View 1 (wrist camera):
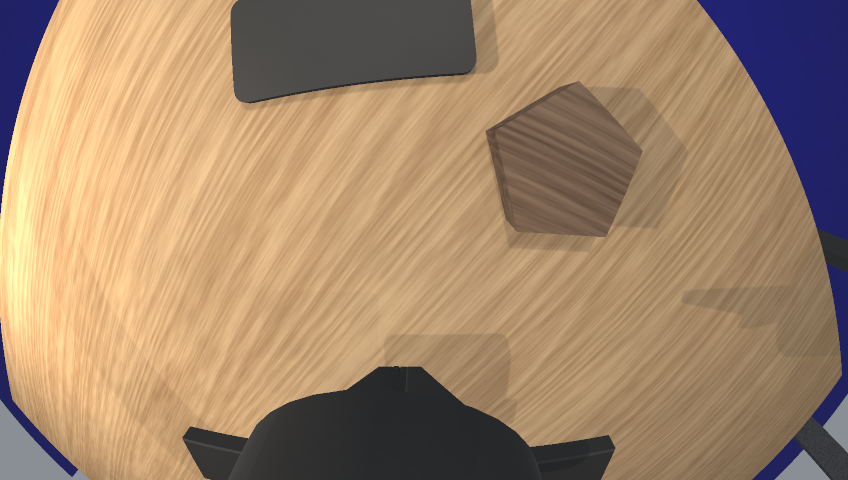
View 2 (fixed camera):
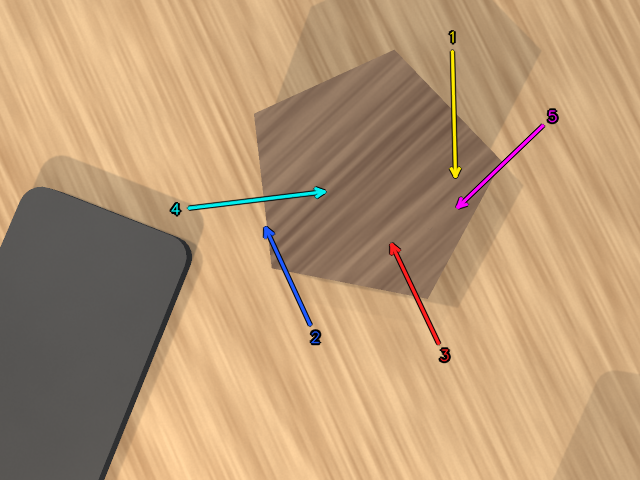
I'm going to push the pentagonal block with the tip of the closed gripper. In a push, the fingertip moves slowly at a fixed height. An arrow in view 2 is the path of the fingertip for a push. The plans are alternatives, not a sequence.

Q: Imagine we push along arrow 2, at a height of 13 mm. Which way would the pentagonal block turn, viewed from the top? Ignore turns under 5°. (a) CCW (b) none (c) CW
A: c

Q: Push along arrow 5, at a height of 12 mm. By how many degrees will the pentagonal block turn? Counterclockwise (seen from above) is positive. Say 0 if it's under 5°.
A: -9

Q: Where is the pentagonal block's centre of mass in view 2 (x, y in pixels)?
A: (366, 184)
